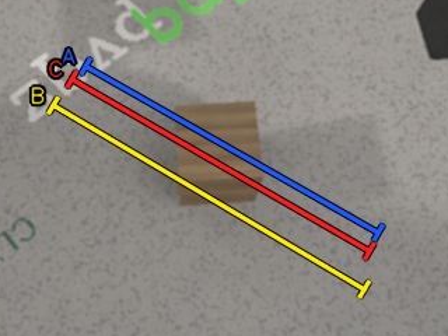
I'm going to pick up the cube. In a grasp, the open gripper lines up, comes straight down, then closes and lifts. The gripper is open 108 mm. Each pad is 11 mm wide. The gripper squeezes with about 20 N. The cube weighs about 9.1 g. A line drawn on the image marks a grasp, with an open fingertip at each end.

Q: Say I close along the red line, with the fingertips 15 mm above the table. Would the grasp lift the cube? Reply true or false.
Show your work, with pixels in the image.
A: Open fingertips: [71, 79] and [369, 251]
Way in: clear.
The fingers overlap it by 9 mm from their tips.
Width at the pads: 34 mm
Once gripped, the pads press on it about 10° from head-on.
Weight: about 9.1 g
Center of mass: [216, 155], 3 mm horizontally from the middle of where it's gripped
The pads can hold that.
Answer: true
